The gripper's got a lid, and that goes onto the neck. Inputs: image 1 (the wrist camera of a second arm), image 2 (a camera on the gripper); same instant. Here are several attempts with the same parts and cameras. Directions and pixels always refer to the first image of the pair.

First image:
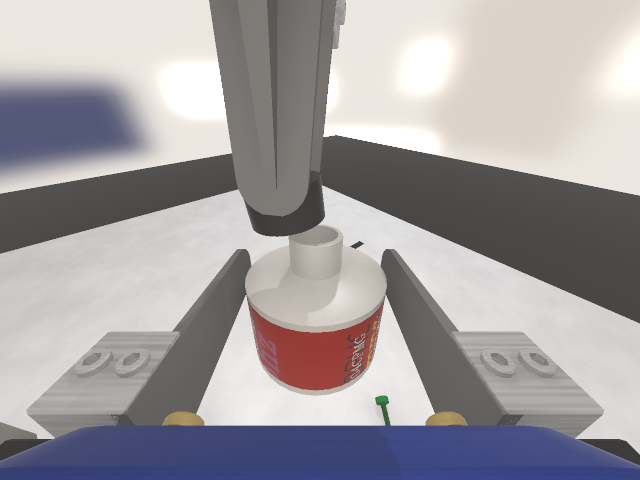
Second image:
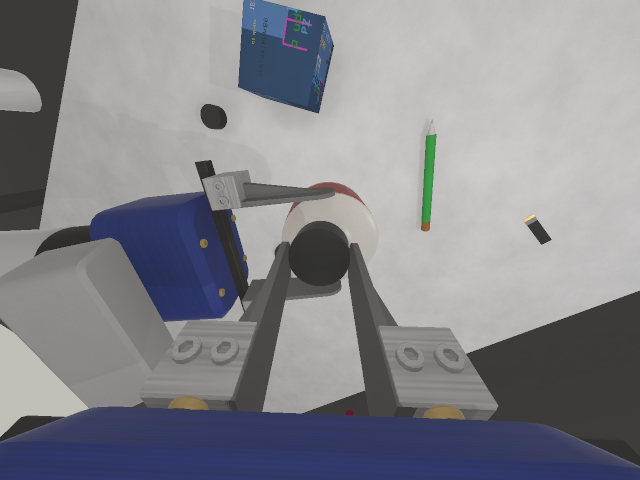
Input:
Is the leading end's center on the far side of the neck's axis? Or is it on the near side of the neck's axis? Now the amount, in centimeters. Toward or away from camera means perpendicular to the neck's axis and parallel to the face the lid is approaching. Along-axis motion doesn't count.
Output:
Near side, 0.43 cm

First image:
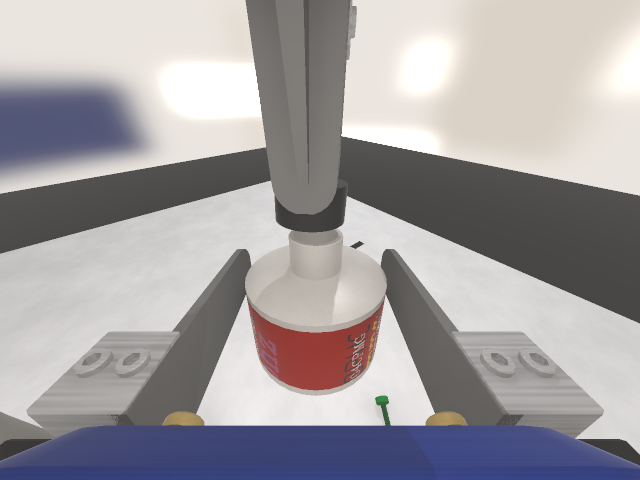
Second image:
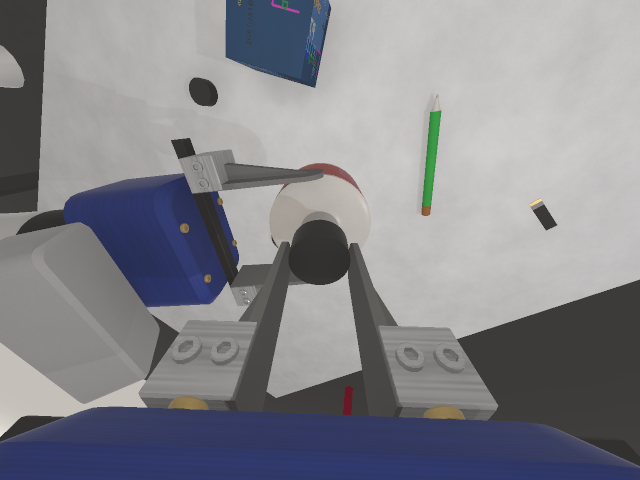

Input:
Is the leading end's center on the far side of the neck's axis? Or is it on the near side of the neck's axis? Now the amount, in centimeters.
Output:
Far side, 0.05 cm
